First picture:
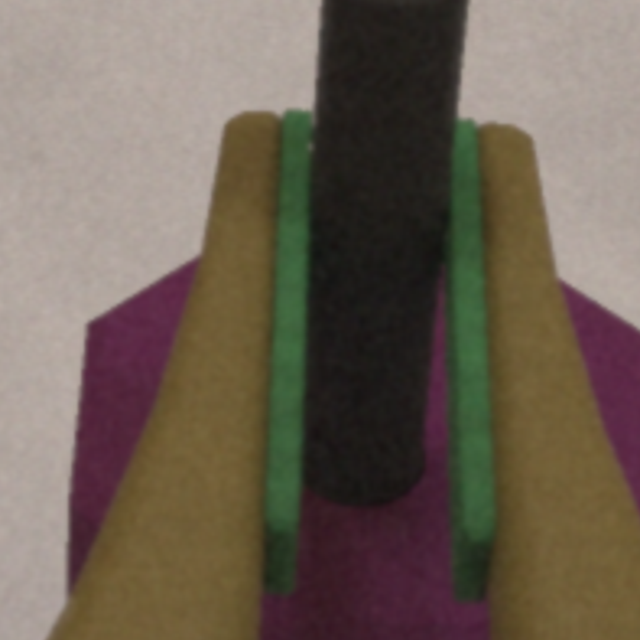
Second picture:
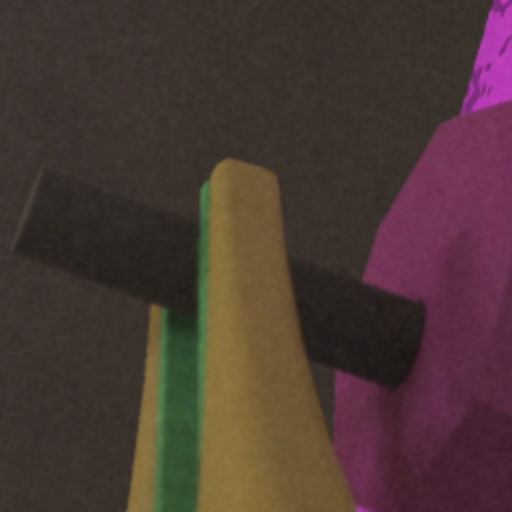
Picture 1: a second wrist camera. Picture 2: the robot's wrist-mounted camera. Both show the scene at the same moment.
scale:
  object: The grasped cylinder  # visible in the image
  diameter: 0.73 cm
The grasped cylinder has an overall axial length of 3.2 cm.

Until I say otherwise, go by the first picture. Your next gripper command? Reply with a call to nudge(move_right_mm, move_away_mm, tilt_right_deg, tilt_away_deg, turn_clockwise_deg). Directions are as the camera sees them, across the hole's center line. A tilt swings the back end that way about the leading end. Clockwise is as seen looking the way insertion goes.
nudge(0.1, 0.0, 0, 0, 0)
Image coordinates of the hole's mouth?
(358, 456)
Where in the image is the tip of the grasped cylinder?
(356, 453)
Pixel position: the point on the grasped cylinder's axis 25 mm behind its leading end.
(387, 85)
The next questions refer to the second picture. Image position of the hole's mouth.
(405, 345)
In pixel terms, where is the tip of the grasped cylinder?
(403, 344)
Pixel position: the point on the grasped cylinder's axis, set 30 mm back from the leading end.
(55, 219)
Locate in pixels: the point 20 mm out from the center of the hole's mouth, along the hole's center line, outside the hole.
(175, 261)
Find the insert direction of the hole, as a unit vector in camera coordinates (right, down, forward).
[0.93, 0.36, 0.11]
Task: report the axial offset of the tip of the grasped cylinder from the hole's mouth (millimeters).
0.2 mm
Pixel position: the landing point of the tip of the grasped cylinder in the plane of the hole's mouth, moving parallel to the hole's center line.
(404, 345)
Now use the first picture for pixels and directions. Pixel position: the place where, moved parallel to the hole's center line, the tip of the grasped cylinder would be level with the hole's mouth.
(356, 455)
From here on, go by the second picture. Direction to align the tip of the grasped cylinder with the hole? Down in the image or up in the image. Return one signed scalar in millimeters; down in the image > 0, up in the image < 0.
-0.1
